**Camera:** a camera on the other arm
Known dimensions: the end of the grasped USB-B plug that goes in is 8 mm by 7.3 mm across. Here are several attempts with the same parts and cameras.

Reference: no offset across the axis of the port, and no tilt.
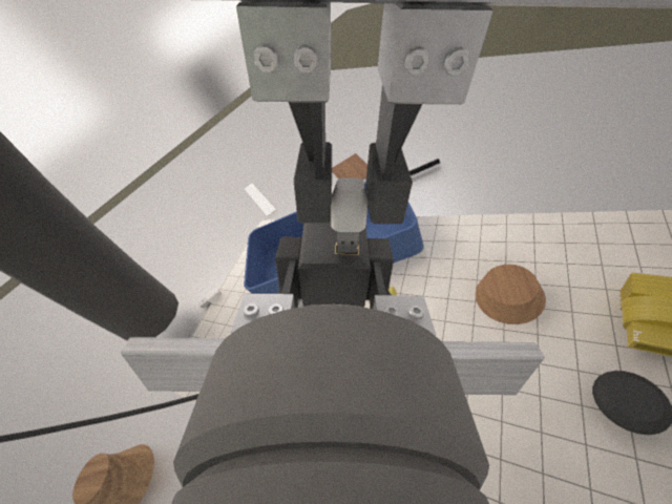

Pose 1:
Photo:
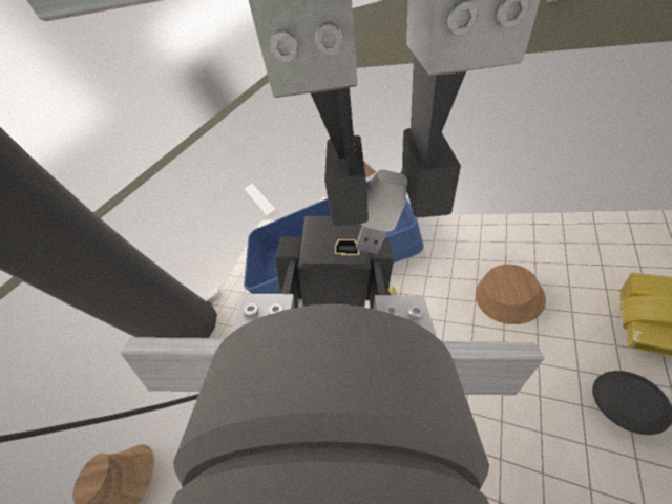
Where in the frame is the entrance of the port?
x=346, y=246

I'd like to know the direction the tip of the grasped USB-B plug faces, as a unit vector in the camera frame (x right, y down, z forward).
[-0.19, 0.69, 0.70]

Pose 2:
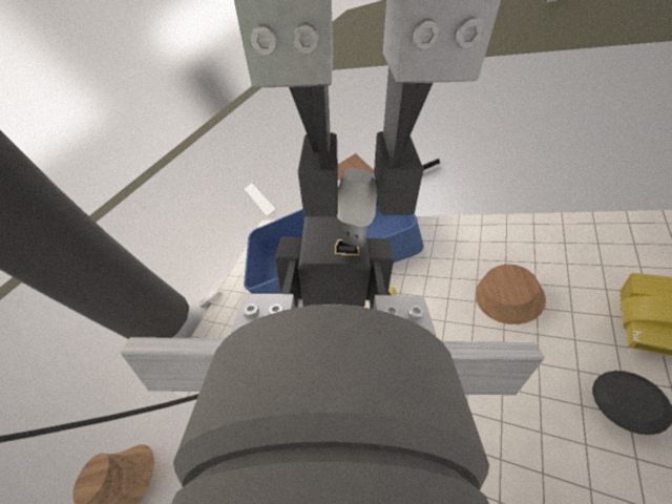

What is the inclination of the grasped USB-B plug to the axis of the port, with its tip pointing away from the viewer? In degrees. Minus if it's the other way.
+3

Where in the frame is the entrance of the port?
x=346, y=246

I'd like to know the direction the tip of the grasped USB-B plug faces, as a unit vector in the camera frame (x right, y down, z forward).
[0.03, 0.66, 0.75]

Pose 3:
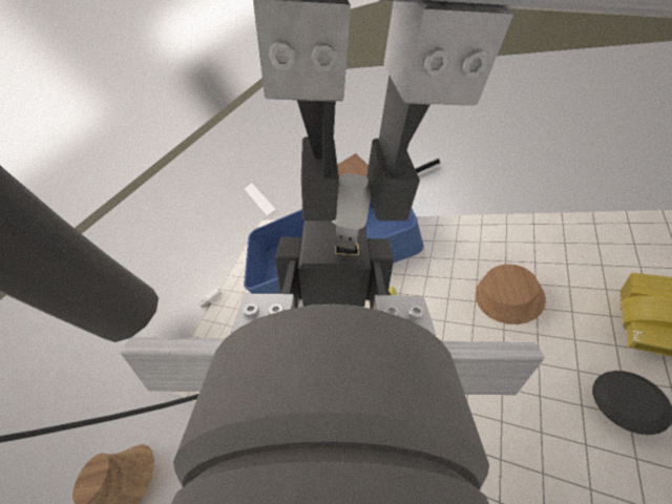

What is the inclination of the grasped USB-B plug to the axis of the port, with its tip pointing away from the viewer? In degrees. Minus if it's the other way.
+2

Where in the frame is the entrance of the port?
x=346, y=246

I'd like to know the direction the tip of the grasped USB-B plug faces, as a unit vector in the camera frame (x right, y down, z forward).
[-0.05, 0.67, 0.74]

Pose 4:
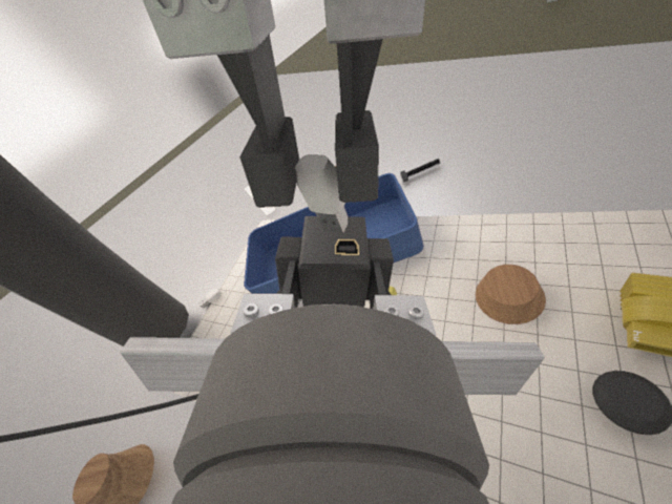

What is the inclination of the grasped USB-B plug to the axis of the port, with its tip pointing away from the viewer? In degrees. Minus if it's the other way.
+12

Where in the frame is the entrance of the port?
x=346, y=246

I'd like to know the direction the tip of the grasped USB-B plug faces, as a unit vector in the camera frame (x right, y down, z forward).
[0.26, 0.52, 0.81]

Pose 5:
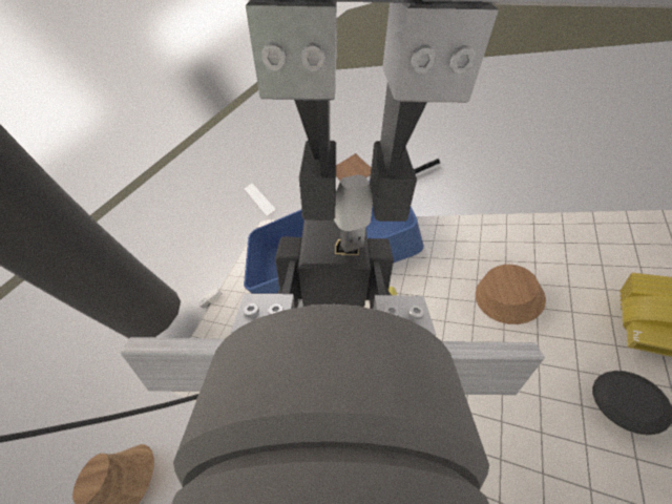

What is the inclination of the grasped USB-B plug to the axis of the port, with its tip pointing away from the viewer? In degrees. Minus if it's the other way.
0

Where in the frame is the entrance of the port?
x=346, y=246

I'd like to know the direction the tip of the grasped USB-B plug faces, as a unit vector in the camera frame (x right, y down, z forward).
[-0.01, 0.70, 0.72]
